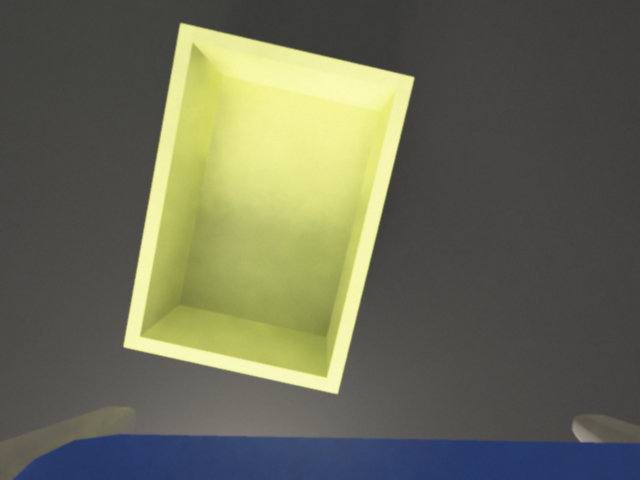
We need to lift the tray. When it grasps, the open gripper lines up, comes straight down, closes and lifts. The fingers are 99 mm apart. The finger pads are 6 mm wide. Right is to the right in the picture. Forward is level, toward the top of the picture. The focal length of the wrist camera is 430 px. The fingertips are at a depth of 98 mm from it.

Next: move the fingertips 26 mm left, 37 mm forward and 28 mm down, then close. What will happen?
The fingers miss it, and close on air.

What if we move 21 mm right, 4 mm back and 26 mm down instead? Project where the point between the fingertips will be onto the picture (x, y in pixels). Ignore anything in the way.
(420, 386)

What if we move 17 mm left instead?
(279, 420)
